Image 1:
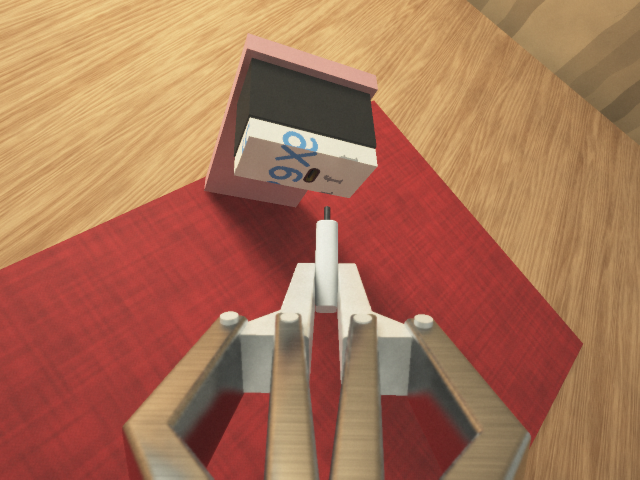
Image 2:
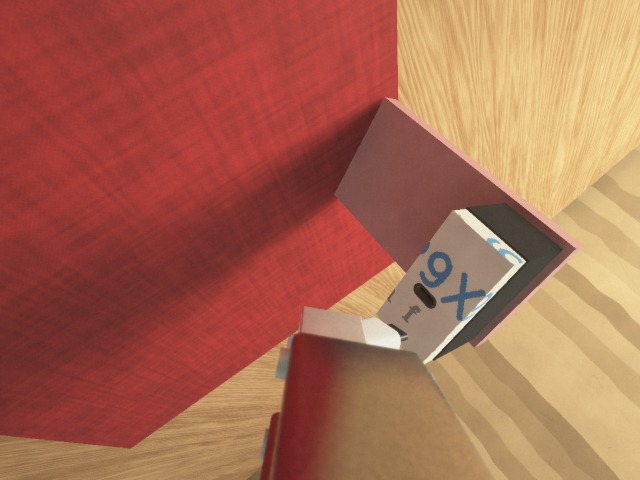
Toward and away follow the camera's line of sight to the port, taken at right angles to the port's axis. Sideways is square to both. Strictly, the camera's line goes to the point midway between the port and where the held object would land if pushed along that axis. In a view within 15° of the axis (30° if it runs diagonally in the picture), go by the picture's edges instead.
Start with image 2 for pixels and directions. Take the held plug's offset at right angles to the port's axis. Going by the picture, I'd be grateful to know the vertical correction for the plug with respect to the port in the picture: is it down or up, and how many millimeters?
Up, 8 mm

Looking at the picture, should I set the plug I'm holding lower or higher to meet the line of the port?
higher

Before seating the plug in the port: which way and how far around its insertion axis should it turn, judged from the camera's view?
clockwise 24°

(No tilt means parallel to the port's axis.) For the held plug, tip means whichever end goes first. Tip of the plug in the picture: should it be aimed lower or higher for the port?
higher

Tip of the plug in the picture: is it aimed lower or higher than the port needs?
lower

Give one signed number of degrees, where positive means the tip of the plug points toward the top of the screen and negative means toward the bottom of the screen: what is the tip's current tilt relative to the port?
-6
